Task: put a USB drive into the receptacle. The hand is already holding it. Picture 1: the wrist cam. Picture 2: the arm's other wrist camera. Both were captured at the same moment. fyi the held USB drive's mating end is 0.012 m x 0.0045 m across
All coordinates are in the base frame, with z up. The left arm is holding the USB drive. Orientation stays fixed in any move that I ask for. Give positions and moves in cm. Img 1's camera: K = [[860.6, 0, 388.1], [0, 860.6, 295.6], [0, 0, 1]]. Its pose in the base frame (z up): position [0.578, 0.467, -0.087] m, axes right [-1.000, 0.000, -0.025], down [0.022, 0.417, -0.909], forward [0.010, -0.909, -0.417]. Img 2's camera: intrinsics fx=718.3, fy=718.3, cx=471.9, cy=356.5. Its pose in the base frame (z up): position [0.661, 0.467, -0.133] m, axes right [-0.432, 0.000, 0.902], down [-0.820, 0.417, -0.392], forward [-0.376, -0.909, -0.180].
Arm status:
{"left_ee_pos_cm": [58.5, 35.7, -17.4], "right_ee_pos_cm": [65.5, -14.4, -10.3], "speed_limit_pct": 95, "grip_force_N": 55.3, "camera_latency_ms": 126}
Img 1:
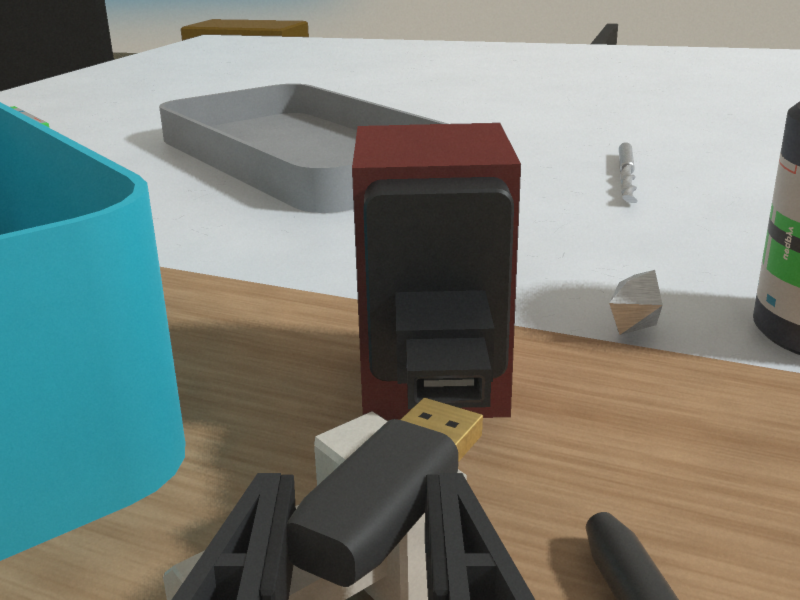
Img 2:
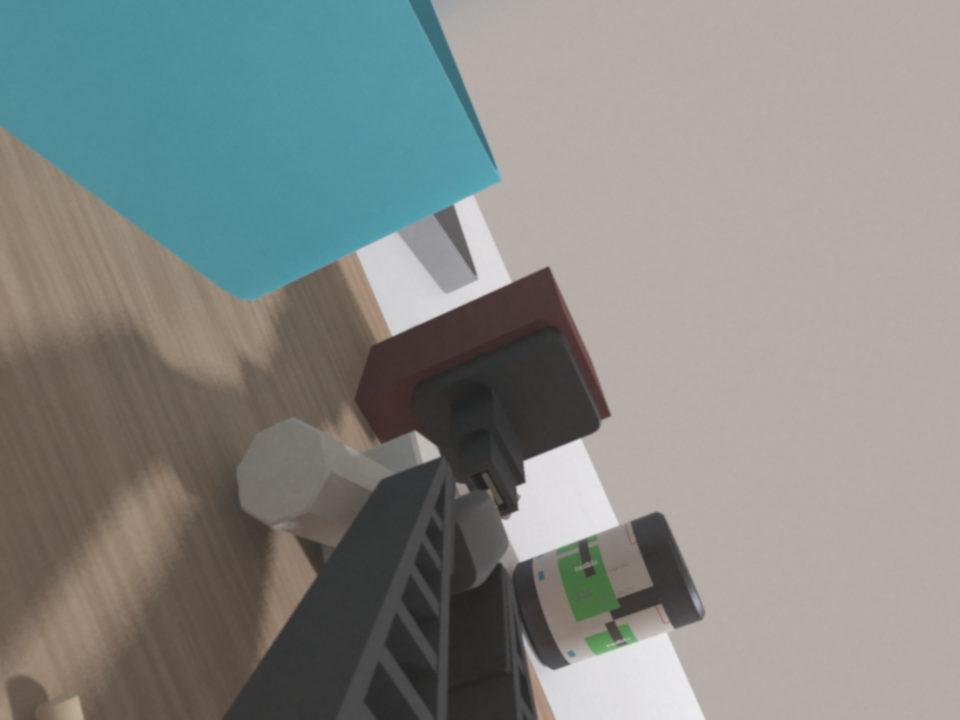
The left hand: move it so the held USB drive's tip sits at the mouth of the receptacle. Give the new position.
[58.5, 34.8, -17.4]
